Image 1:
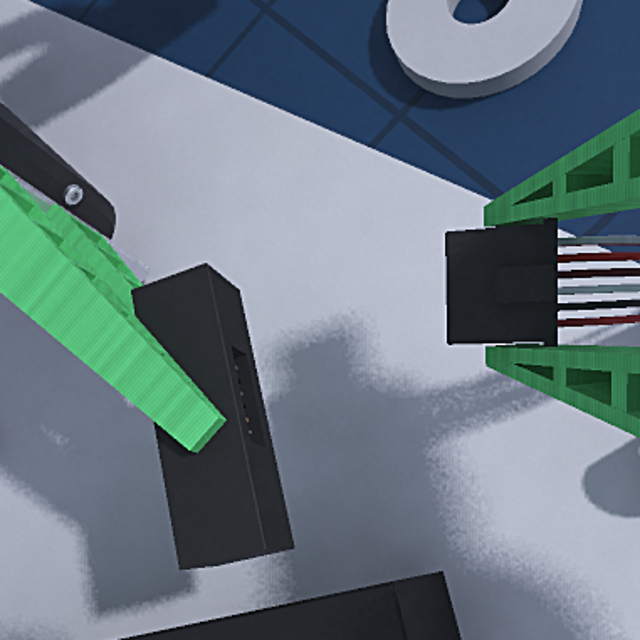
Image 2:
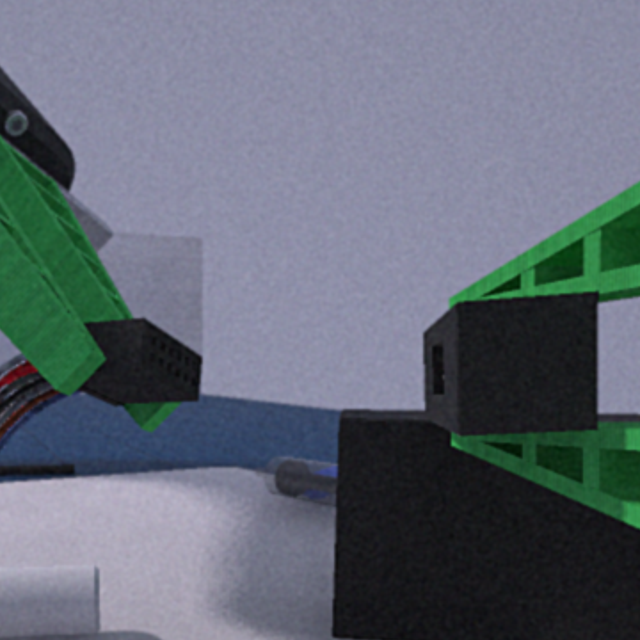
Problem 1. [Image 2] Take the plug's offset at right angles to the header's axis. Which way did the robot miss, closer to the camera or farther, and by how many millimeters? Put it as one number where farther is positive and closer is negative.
-6.9 mm
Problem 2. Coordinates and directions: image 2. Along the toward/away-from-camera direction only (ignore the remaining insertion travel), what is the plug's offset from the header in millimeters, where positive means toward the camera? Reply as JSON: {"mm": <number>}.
{"mm": 6.9}
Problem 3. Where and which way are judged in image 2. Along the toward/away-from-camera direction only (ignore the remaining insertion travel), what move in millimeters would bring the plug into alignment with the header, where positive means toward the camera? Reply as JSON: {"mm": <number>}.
{"mm": -6.9}
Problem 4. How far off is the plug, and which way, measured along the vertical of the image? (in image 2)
3.5 mm toward the top
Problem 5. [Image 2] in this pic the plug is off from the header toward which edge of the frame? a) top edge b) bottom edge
a
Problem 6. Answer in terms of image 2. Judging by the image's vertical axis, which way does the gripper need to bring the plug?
Down
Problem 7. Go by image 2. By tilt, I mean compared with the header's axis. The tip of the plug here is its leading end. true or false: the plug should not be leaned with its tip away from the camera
false
